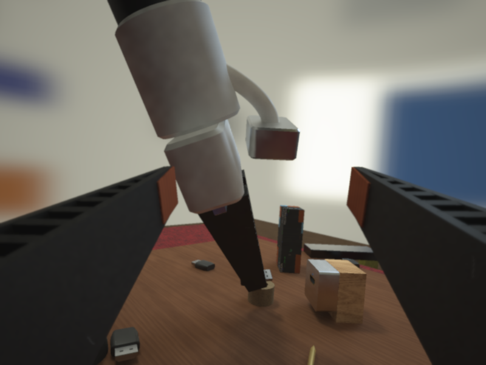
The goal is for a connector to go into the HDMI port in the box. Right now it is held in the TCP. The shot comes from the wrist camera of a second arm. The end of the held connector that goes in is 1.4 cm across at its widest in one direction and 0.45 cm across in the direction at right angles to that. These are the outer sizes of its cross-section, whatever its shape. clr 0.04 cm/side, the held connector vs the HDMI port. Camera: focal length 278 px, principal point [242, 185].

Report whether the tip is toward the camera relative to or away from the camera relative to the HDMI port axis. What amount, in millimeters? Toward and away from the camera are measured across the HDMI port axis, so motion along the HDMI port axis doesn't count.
Can't tell exactly from this view: probably between 7.0 mm toward and 7.0 mm away. A closer look or another angle would help.

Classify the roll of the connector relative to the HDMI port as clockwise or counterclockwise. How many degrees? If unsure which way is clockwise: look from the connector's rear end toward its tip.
Hard to tell from this view: probably between 31 degrees clockwise and 0 degrees. A closer look or another angle would help.

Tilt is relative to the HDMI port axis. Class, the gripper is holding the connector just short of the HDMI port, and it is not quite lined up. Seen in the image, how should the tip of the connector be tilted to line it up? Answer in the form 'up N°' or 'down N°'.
down 6°

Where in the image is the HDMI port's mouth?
[312, 279]

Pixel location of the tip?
[271, 275]

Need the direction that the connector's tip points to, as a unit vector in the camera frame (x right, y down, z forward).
[1.00, -0.05, 0.08]

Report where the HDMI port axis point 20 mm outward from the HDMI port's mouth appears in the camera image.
[292, 279]

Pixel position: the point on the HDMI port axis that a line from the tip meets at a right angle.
[270, 278]

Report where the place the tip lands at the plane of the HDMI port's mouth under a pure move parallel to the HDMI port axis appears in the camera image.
[313, 277]
